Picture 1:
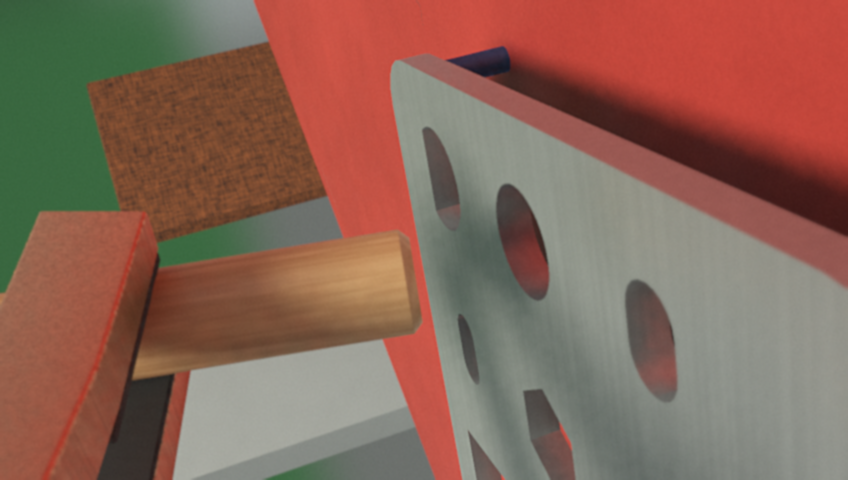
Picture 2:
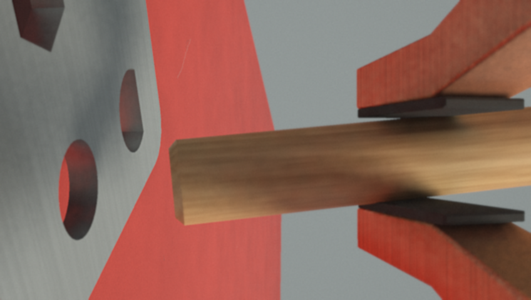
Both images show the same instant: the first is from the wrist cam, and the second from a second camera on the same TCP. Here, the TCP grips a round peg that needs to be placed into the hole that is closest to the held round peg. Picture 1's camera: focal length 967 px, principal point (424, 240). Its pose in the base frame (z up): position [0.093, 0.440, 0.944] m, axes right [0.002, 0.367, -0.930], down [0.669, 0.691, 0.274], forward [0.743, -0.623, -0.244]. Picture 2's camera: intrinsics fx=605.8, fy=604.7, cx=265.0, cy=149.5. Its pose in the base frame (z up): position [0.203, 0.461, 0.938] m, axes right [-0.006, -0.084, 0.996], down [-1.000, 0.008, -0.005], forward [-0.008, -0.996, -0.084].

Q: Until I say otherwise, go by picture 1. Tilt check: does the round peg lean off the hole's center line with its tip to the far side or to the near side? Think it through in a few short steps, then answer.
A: If it were straight, the round peg would be seen about 77° from end-on
It's seen about 90° from end-on
Its back end leans 90 - 77 = 13° to the far side, so its tip points to the near side
=> Near side
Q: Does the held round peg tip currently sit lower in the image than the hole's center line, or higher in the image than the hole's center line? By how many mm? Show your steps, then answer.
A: Tip at (416, 280), hole at (521, 242)
Gap along the axis ≈ 16.1 mm
Pushed straight in, it lands at (521, 247)
Its miss has a component of 5.3 px toward the bottom of the picture
Scale that way ≈ 7.03 px/mm
Offset = 5.3 / 7.03 = 0.8 mm
=> Lower, 0.8 mm
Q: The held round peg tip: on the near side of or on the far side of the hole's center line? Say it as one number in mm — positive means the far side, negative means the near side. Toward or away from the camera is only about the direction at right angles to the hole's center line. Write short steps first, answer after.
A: Picture 1: tip at (416, 280), hole at (521, 242)
Picture 2: tip at (171, 183), hole at (79, 189)
Let g be the gap along the axis, d the offset away from picture 1's camera, and s the offset downward in picture 1
s ≈ 0.8 mm
In picture 1 it looks 15.4 mm out along the axis: 0.94 g + 0.34 d = 15.4
In picture 2 it looks -1.1 mm across the axis (down is positive): -0.83 d - 0.56 s = -1.1
Solving: g = 16.1 mm, d = 0.8 mm
=> 0.8
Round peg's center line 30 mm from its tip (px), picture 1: (201, 314)
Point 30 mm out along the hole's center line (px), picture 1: (319, 303)
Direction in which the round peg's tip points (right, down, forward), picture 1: [0.99, -0.16, 0.02]
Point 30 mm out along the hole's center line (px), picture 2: (253, 189)
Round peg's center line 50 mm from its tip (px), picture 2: (447, 154)
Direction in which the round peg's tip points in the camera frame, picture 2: [-0.98, 0.10, -0.16]
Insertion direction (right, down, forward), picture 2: [-1.00, 0.00, 0.08]
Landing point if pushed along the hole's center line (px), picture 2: (79, 183)
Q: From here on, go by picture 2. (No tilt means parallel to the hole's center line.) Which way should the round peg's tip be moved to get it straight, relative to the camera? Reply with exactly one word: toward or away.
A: away
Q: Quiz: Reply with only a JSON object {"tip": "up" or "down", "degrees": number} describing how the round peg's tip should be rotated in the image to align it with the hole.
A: {"tip": "up", "degrees": 6}
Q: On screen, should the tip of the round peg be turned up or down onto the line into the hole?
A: up
